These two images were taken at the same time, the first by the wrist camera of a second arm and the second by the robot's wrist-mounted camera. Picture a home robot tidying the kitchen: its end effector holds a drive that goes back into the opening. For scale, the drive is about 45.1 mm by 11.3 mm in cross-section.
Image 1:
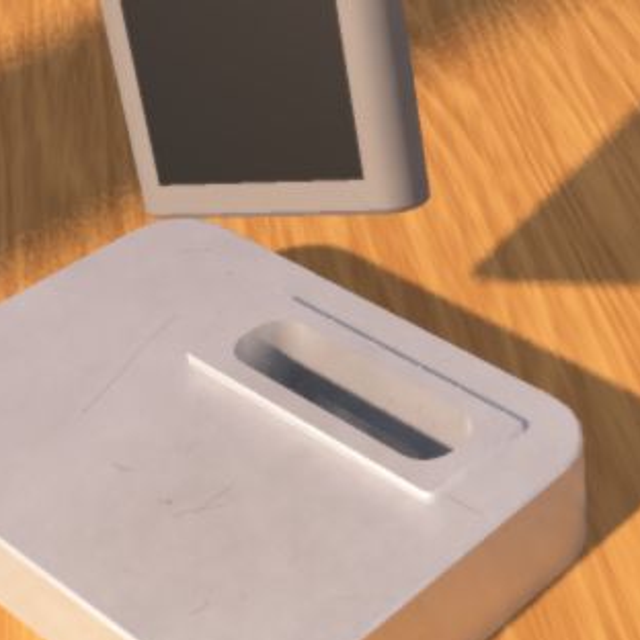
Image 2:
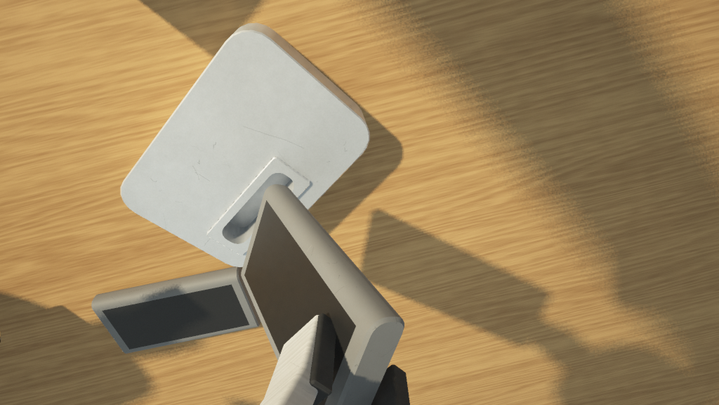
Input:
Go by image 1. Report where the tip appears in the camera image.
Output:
(286, 209)

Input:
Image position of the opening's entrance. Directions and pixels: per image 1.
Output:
(349, 386)

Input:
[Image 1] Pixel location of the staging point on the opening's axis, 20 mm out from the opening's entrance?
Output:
(329, 280)

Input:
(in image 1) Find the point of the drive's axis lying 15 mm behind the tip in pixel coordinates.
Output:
(267, 104)

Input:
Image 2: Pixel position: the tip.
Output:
(265, 233)

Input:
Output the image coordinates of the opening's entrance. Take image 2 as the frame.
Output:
(257, 209)

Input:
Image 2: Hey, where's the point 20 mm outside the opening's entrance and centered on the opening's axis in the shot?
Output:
(252, 234)

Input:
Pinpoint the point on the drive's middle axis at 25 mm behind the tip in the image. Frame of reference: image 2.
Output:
(284, 266)

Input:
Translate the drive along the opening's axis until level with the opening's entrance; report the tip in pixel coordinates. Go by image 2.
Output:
(270, 199)

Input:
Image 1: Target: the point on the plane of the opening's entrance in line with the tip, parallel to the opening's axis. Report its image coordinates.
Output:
(317, 361)

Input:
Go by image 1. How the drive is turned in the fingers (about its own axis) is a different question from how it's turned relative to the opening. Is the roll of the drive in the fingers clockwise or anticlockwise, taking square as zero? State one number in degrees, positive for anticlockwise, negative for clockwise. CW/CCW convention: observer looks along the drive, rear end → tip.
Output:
25

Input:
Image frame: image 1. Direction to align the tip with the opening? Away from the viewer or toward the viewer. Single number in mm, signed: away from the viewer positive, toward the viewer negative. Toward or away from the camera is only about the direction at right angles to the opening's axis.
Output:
-8

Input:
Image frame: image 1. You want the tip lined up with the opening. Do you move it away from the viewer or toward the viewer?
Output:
Toward

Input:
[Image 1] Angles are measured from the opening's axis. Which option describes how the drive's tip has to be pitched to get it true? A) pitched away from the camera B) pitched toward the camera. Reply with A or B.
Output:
A

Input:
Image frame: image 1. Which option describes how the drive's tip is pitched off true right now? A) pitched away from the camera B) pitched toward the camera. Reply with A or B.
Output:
B

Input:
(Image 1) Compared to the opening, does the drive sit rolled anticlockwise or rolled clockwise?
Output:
Anticlockwise

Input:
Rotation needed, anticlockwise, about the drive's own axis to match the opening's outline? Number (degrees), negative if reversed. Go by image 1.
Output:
-20
